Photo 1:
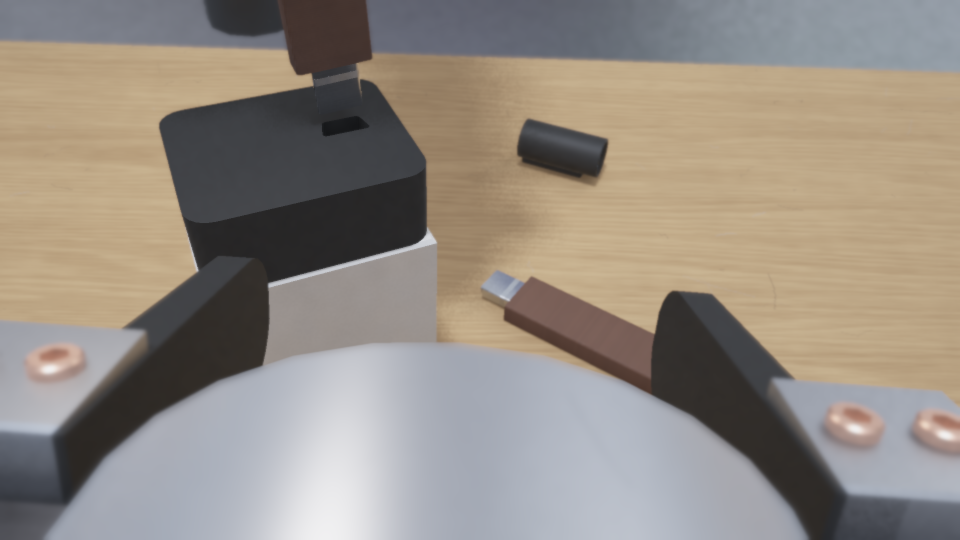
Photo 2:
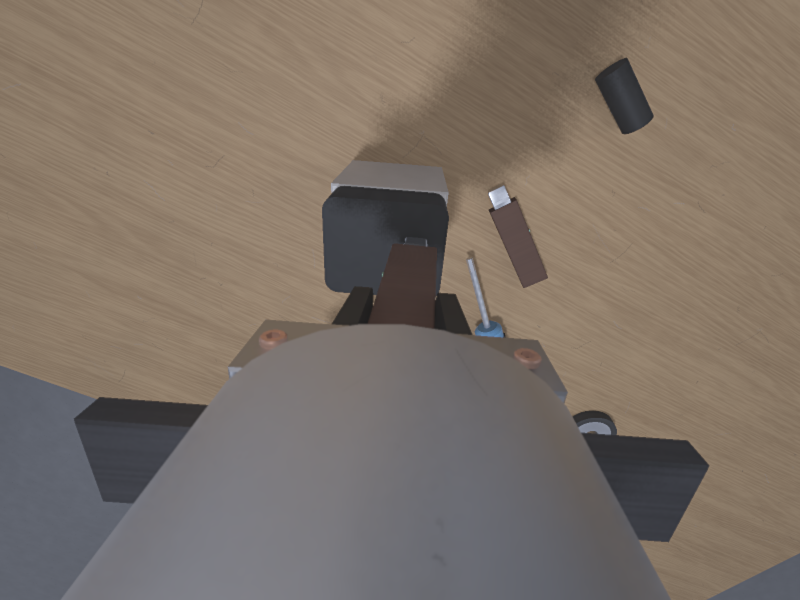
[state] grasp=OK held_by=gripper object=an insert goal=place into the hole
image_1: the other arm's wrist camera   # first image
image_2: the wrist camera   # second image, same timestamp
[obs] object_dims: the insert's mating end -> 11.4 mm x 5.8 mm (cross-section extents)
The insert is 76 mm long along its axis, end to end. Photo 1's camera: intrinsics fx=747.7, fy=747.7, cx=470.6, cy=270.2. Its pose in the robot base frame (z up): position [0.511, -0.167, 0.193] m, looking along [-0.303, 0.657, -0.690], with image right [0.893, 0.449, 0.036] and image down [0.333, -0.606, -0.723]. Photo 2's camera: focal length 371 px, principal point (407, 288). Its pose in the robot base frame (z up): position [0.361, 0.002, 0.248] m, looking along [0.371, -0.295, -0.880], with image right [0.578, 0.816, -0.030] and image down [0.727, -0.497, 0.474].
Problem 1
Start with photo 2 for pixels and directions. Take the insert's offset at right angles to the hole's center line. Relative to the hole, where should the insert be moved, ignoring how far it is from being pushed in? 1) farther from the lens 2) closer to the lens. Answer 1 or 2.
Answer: 1

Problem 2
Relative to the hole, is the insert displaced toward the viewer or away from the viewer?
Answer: Toward the viewer
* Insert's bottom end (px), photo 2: (415, 243)
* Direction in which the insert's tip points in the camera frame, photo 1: [0.01, 0.71, 0.71]
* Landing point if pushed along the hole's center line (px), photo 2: (415, 240)
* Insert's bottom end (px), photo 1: (338, 104)
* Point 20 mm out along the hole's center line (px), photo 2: (413, 267)
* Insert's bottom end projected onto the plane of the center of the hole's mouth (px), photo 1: (339, 116)
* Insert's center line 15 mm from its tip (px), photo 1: (329, 49)
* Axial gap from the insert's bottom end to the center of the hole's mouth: 3.5 mm
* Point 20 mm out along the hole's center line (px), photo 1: (336, 51)
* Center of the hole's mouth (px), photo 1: (343, 125)
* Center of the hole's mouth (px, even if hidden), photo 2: (414, 249)

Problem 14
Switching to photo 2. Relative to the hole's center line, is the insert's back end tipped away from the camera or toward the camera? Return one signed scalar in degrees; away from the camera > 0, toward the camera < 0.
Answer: 0

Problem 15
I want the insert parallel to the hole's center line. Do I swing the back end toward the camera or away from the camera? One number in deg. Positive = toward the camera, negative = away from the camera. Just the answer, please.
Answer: 0

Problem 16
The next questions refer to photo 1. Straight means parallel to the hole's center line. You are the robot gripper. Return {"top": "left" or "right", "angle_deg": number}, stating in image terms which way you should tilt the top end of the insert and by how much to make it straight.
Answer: {"top": "right", "angle_deg": 3}

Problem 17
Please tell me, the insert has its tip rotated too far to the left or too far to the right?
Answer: Too far to the right.

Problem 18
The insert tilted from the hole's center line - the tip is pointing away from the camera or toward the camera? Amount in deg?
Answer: 1° away
